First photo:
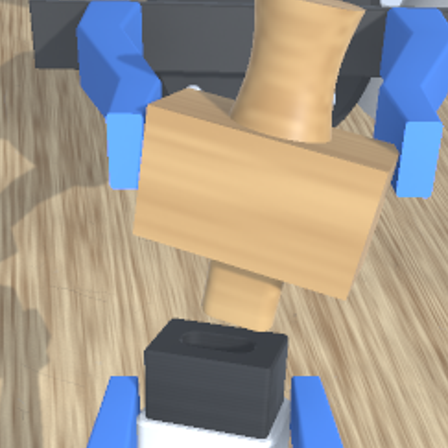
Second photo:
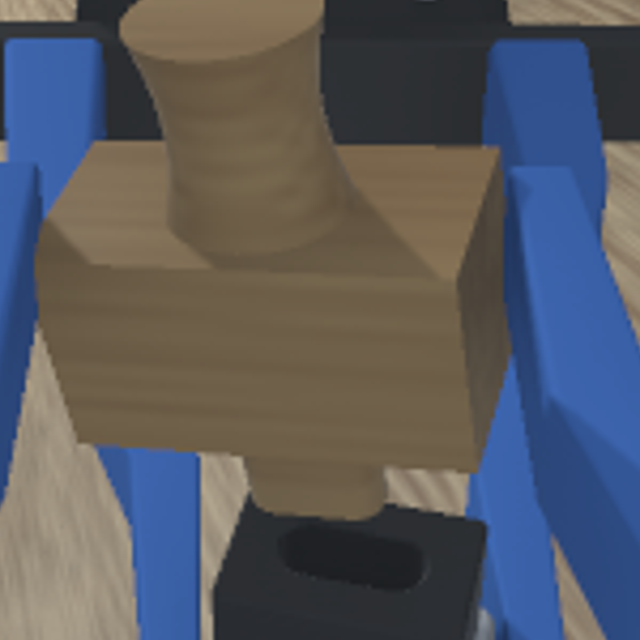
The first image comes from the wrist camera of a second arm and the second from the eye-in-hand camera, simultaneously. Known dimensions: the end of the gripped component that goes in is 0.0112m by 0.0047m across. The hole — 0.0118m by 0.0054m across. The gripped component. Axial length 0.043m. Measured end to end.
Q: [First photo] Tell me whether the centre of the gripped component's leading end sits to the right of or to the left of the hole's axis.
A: right
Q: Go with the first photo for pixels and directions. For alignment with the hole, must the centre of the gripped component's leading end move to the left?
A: yes
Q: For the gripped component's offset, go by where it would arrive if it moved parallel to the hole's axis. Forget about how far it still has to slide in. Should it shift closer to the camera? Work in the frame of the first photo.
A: No
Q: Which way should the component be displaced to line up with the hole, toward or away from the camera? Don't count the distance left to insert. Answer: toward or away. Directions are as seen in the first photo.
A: away
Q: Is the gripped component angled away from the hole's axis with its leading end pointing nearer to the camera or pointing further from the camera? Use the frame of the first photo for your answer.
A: further
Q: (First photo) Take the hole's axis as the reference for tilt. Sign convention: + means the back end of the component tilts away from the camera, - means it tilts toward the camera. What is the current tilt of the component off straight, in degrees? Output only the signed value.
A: -3
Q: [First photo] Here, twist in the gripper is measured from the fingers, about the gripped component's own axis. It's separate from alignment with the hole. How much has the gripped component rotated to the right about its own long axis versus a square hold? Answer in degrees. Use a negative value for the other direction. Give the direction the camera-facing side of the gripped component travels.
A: -16
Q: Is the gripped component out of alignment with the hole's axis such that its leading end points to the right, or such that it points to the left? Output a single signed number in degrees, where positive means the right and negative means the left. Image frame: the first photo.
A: -9
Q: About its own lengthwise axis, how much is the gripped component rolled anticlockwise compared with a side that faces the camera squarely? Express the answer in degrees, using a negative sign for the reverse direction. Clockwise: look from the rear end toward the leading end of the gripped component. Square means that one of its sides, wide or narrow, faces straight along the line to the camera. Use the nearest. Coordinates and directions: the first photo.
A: -11
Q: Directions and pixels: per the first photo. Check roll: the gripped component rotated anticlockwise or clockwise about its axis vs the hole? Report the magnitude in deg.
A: 2 degrees clockwise
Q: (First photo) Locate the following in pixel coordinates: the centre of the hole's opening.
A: (218,341)
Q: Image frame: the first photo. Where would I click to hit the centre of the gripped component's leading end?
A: (236,317)
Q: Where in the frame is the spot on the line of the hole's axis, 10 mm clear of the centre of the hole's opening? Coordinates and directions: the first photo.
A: (220,280)
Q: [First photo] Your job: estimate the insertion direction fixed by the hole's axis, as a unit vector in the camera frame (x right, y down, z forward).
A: [-0.03, 0.86, 0.52]
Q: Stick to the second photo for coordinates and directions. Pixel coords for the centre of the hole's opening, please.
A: (352,555)
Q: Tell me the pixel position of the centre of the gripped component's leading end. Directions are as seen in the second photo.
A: (319,496)
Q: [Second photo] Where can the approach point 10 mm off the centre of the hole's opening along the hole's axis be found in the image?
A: (355,466)
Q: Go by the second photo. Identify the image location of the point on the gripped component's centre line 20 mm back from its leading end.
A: (278,295)
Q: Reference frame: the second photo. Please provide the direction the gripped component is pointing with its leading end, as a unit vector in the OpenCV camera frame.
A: [0.17, 0.80, 0.57]
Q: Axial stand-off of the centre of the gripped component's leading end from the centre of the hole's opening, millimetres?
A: 4.9 mm
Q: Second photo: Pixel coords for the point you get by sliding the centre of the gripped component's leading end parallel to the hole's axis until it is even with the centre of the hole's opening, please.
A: (319,539)
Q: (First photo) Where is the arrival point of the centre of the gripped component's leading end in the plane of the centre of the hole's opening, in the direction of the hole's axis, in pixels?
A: (234,347)
